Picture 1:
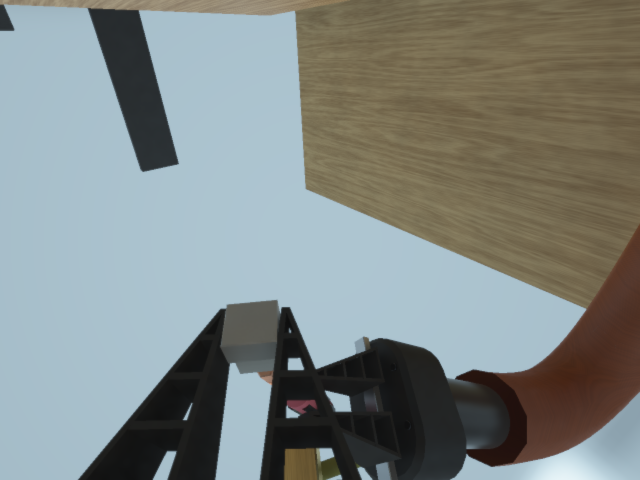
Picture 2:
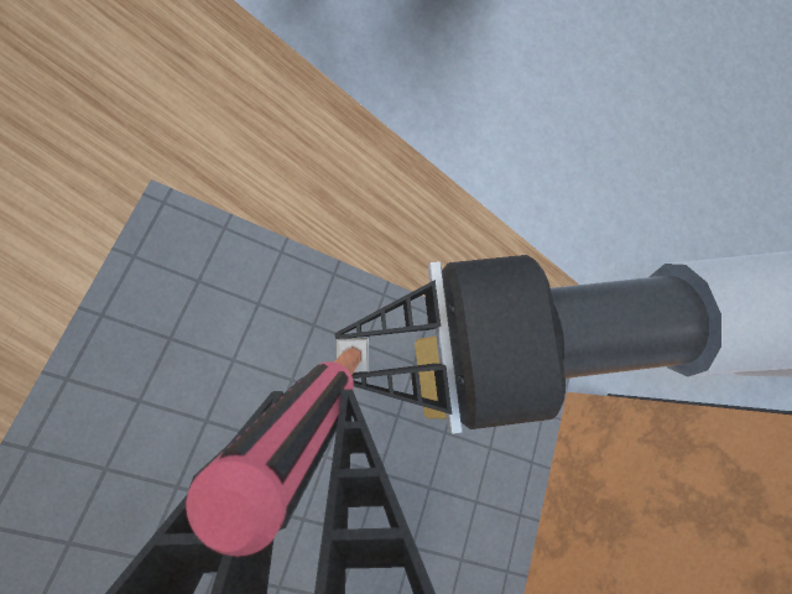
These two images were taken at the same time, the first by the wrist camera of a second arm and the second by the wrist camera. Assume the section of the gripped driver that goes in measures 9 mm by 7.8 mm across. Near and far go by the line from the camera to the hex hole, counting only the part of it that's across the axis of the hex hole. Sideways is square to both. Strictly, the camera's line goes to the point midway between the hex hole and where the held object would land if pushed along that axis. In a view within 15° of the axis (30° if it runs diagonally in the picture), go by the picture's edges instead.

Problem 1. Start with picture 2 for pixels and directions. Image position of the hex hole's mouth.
(352, 356)
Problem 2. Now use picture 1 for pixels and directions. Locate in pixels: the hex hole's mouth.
(261, 355)
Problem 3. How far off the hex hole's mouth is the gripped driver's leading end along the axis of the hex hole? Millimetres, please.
9.4 mm
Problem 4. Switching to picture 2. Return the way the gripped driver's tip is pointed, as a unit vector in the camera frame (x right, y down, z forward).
[0.06, -0.07, 1.00]
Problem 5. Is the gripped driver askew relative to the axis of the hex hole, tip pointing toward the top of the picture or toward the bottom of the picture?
up
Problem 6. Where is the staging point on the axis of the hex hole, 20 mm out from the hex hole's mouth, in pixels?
(352, 356)
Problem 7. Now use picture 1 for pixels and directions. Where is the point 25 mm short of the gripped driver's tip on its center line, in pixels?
(283, 380)
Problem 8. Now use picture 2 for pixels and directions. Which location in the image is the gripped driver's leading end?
(352, 356)
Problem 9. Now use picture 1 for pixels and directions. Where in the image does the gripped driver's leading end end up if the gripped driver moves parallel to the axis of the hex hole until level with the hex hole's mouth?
(261, 355)
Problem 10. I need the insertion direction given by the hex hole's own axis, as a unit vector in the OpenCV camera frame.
[-0.03, -0.73, -0.68]
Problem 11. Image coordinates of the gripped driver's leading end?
(264, 366)
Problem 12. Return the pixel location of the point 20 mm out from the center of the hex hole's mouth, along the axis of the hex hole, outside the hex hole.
(268, 377)
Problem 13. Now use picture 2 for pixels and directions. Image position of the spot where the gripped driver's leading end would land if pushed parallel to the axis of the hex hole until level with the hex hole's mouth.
(352, 355)
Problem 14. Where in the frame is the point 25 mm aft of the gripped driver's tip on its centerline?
(341, 369)
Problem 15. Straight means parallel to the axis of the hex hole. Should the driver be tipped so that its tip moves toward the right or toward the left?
Its tip should move toward the left.
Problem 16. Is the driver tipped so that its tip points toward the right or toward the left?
Its tip points toward the right.
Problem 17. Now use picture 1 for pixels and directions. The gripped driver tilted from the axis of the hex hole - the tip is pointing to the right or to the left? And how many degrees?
14° left
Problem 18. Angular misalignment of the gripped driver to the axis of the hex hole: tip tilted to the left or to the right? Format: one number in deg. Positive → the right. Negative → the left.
-14
